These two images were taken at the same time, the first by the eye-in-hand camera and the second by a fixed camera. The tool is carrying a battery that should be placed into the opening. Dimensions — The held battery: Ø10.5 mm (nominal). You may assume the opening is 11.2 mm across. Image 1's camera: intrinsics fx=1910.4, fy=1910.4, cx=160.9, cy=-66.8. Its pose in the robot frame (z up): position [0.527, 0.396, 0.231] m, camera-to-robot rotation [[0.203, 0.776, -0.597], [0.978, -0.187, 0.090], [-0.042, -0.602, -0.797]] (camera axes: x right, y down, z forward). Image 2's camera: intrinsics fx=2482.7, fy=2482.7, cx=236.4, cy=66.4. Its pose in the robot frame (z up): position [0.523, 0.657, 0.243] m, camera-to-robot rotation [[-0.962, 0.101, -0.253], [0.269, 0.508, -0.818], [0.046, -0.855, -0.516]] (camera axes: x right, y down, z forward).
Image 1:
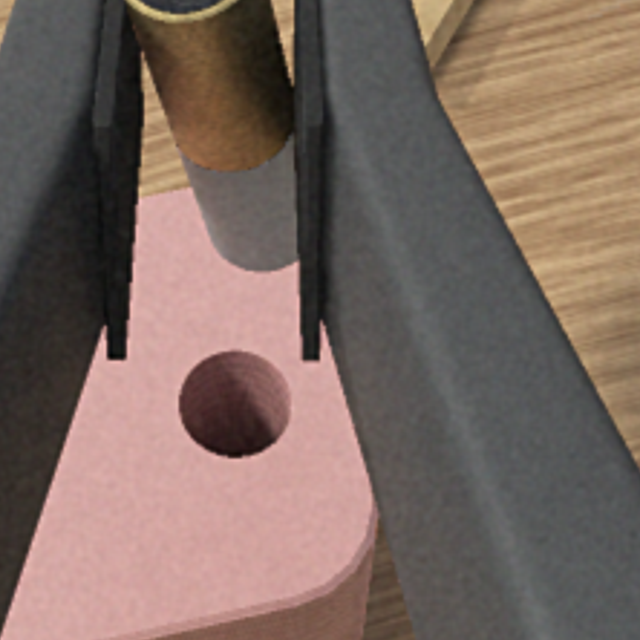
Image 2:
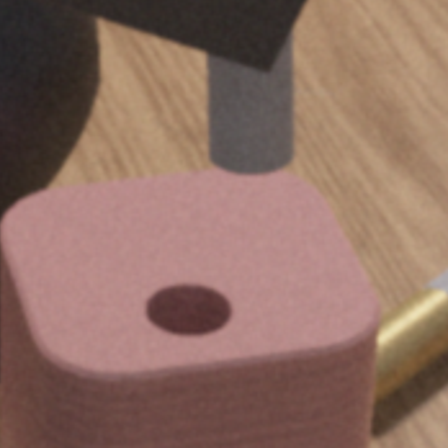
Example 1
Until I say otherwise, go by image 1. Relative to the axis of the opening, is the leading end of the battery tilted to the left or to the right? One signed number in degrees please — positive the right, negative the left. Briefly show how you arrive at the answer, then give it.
Leading end at [264, 220]
30 mm back along its center line: [214, 54]
If it were straight, that would be at [265, 33]
The difference has a component of 50.7 px to the left
At about 12.91 px/mm, that's 50.7 / 12.91 = 3.9 mm
Its tail end leans asin(3.9 / 30) = 7° that way, so its leading end points to the right
Final answer: 7
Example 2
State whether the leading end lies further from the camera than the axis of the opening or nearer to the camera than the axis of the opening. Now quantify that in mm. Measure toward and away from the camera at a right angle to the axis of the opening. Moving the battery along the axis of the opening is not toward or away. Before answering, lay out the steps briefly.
Image 1: leading end at [264, 220], opening at [235, 403]
Image 2: leading end at [251, 158], opening at [188, 309]
Let g be the gap along the axis, d the offset away from image 1's camera, and s the offset to the right in image 1
s ≈ 3.0 mm
In image 1 it looks 16.0 mm out along the axis: 0.39 g + 0.92 d - 0.02 s = 16.0
In image 2 it looks 18.6 mm out along the axis: 0.8 g + 0.04 d - 0.6 s = 18.6
Solving: g = 25.2 mm, d = 6.8 mm
Final answer: 6.8 mm further
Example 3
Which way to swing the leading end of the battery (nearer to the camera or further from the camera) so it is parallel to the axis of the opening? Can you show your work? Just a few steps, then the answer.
Leading end at [264, 220]
30 mm back along its center line: [214, 54]
If it were straight, that would be at [265, 33]
The difference has a component of 17.8 px nearer to the camera
At about 10.75 px/mm, that's 17.8 / 10.75 = 1.7 mm
Its tail end leans asin(1.7 / 30) = 3° that way, so its leading end points further from the camera
Final answer: Nearer
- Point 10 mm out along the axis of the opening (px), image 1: [233, 360]
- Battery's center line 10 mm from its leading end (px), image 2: [250, 83]
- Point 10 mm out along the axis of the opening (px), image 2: [191, 245]
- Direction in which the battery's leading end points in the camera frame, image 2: [0.02, 0.92, 0.40]
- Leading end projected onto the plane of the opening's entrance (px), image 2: [242, 324]
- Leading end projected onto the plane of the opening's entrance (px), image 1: [264, 340]
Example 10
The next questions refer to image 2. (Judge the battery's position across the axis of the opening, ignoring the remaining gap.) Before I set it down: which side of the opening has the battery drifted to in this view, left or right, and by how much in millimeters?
Right, 6.9 millimeters
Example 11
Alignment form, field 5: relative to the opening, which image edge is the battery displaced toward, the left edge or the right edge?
Right edge
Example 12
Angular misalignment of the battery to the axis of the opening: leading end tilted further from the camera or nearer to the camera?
Nearer
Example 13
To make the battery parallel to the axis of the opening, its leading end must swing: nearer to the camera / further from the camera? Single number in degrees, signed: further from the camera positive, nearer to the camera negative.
7
